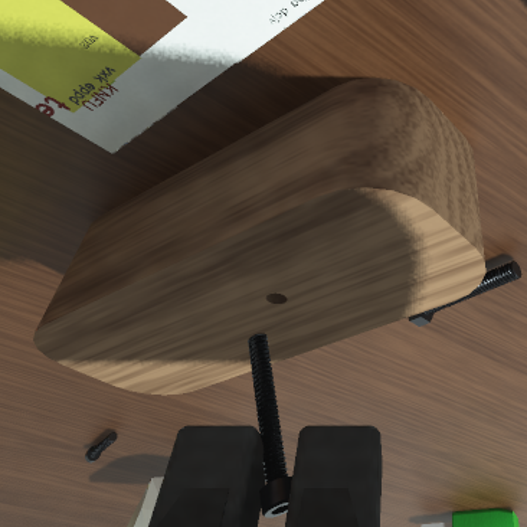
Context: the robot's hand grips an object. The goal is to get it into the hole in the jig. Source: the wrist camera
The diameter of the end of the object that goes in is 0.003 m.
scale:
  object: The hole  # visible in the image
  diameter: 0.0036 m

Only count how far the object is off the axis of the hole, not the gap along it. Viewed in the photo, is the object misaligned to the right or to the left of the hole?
Left
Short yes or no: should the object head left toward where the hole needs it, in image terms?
No
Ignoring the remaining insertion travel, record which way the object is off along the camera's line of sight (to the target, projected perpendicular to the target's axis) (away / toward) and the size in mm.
Toward, 2.2 mm
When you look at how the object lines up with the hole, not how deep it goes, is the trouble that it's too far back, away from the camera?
No
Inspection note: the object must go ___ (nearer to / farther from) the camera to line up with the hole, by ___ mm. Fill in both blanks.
Farther from, 2.2 mm
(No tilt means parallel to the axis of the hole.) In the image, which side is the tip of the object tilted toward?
Left
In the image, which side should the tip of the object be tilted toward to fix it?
Right
